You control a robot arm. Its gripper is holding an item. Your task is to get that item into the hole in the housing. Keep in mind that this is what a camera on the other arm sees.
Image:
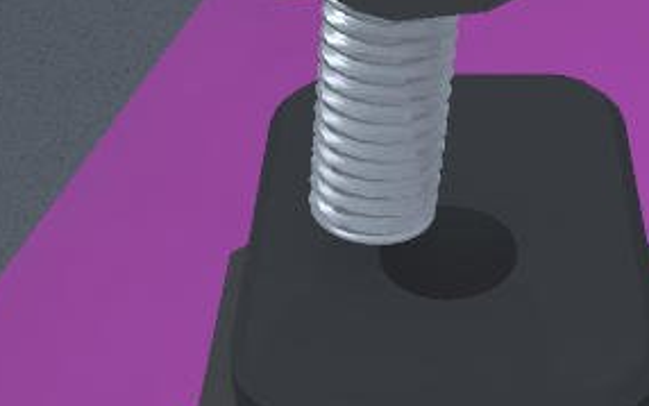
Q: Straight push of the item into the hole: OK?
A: Not yet. Swing the item's back end 6.4 degrees left and 5.8 degrees closer to the camera, pivoting on its tip. Shift the item 4.6 mm right and 0.8 mm closer to the camera. Then slide it straight in.

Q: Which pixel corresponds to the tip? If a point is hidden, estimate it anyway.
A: (372, 209)

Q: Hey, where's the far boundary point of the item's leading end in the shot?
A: (372, 175)

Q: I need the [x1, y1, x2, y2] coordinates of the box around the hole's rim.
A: [378, 205, 517, 299]

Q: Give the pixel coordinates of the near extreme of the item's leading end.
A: (372, 246)

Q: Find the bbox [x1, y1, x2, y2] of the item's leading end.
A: [310, 175, 433, 246]

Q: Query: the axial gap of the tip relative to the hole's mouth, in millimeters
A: 2.8

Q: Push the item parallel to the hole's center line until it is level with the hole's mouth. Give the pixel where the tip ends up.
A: (374, 243)

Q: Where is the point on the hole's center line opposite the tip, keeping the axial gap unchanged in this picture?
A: (447, 216)

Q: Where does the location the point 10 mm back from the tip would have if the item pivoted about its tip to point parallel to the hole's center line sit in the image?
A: (366, 76)

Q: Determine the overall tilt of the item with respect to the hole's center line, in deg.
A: 8.6
